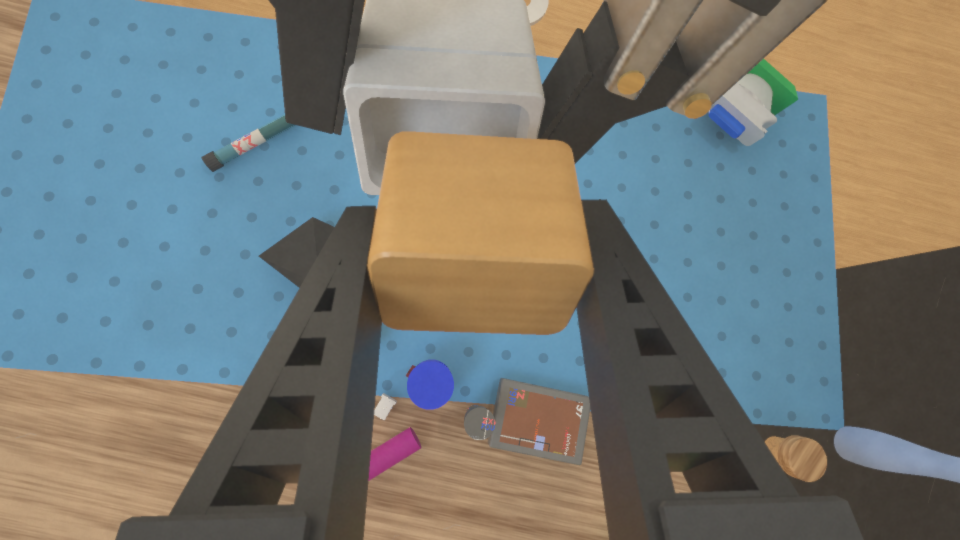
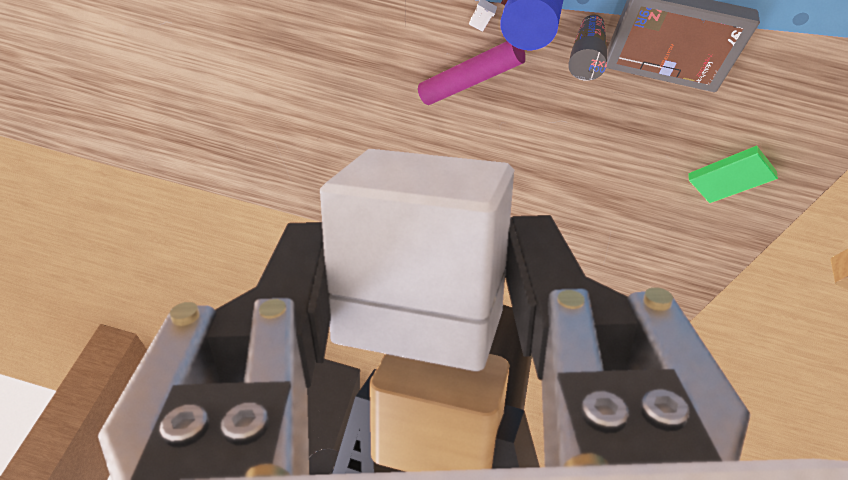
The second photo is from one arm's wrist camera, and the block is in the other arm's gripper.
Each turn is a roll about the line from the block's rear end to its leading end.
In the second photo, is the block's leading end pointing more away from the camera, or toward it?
toward

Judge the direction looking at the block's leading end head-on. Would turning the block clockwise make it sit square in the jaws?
yes

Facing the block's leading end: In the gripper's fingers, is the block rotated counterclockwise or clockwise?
counterclockwise

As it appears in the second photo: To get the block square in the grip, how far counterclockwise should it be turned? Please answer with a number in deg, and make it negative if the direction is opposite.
-5
